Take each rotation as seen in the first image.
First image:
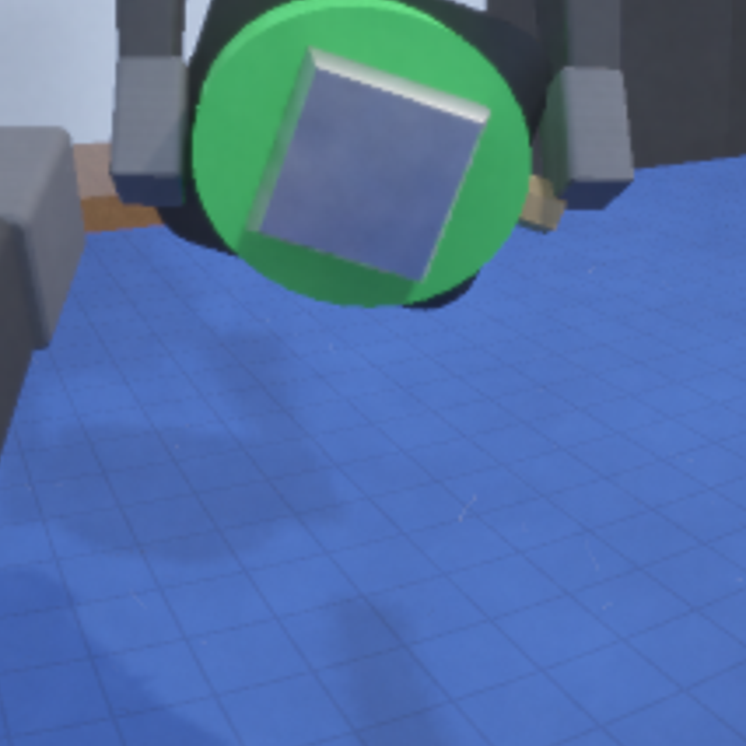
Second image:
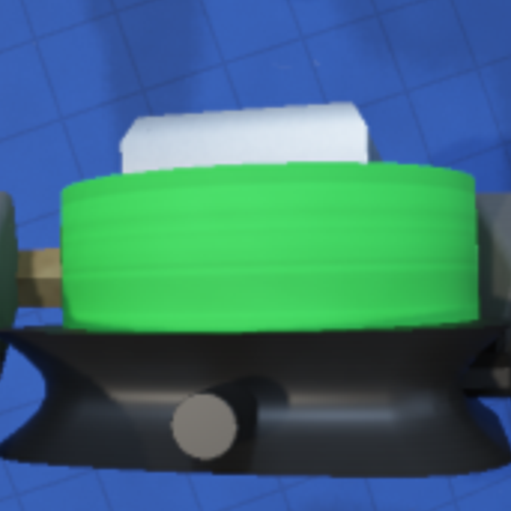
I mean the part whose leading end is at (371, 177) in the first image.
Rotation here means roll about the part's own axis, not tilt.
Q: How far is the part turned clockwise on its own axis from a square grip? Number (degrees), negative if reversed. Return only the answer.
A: 17.6
